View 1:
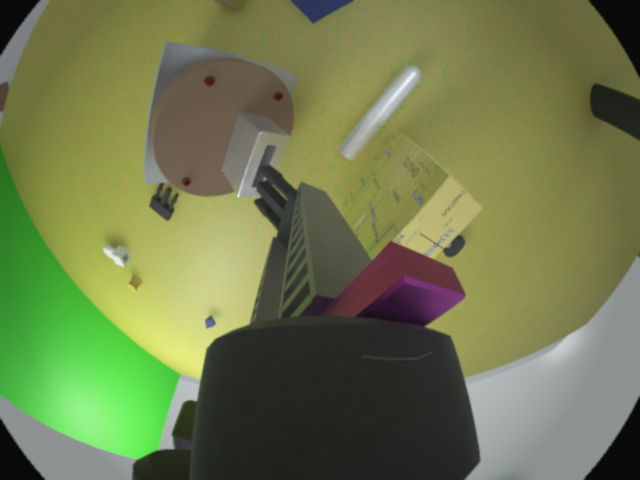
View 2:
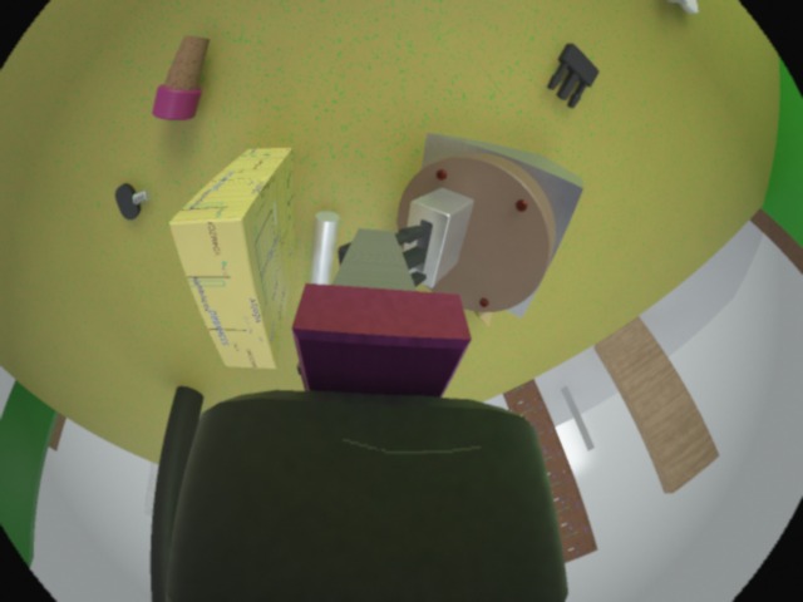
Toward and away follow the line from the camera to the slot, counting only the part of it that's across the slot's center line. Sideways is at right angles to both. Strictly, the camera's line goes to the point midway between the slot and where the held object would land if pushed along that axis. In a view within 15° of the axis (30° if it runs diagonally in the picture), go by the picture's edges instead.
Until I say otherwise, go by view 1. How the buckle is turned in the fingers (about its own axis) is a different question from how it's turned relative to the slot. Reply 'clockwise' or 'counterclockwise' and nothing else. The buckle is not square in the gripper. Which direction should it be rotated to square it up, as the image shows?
clockwise
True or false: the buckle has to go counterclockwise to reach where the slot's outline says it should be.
False.
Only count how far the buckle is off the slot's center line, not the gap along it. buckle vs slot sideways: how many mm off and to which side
6.5 mm, left
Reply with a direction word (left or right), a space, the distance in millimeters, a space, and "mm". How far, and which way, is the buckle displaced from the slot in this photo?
left 6.5 mm
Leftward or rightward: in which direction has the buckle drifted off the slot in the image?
Leftward
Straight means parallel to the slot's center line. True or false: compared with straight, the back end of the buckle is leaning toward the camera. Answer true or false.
false
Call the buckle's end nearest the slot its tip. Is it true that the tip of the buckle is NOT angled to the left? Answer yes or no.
no
